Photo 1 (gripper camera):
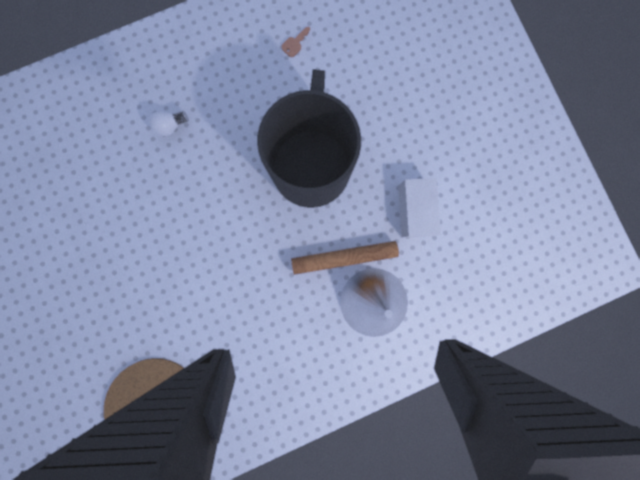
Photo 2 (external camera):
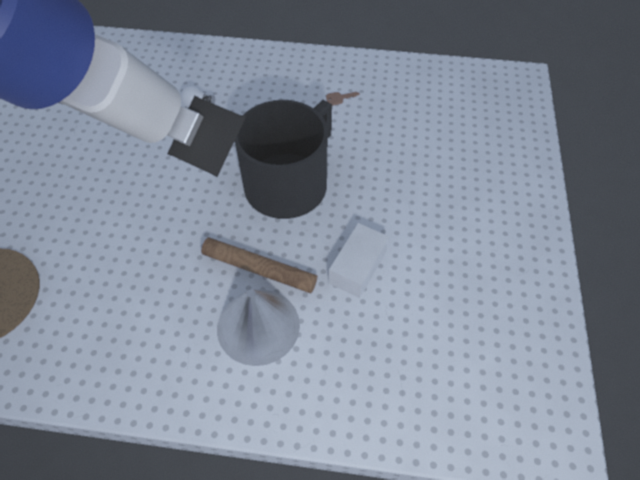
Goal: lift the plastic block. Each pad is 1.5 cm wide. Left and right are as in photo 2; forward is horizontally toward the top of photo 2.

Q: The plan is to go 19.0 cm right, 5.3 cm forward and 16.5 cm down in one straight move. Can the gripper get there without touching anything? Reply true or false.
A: true
